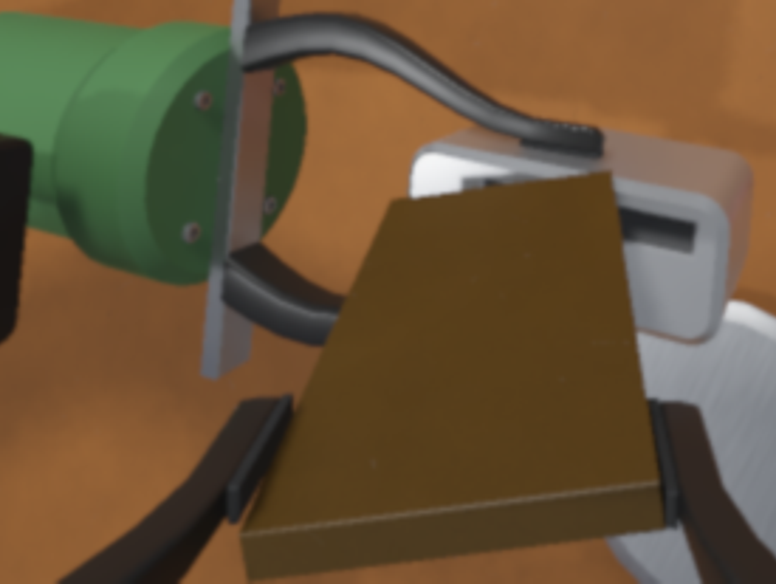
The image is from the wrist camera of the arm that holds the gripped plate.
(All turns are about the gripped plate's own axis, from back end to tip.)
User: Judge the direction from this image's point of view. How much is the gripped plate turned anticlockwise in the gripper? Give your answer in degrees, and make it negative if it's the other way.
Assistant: +8.3

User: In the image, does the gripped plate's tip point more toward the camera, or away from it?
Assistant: away

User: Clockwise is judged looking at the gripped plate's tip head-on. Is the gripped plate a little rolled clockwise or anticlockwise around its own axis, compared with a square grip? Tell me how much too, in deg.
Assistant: clockwise, 8.3 deg
